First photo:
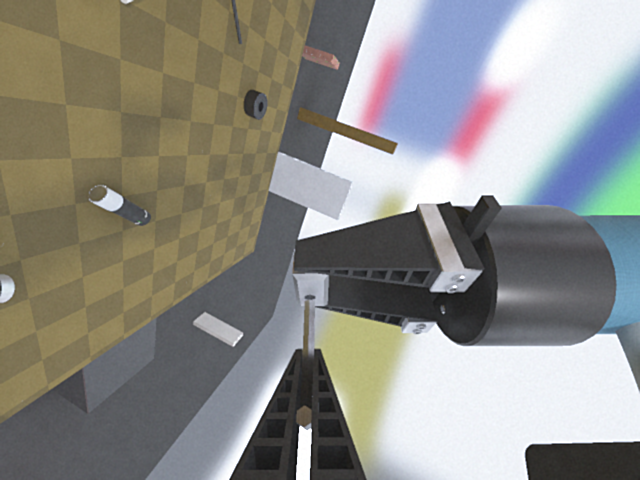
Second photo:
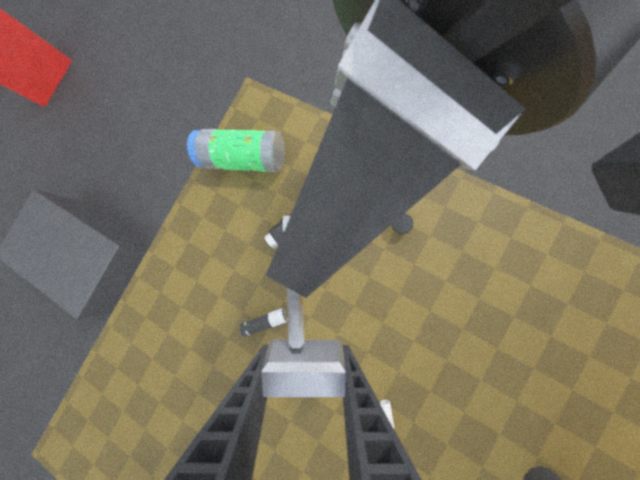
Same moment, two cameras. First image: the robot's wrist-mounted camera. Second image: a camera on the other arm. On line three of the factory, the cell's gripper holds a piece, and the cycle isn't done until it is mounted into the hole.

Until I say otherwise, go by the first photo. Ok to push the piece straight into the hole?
Yes. It's lined up and straight, so guide it straight in.
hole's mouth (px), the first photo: (309, 297)
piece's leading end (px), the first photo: (309, 301)
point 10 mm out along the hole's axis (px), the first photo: (309, 314)
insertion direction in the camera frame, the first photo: [0.00, -0.76, 0.65]
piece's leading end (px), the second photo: (296, 344)
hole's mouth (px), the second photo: (296, 348)
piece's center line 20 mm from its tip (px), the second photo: (295, 304)
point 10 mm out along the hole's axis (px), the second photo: (296, 329)
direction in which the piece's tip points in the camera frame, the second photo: [-0.01, 0.95, 0.31]
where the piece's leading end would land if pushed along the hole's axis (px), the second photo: (296, 348)
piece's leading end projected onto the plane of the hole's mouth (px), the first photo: (309, 297)
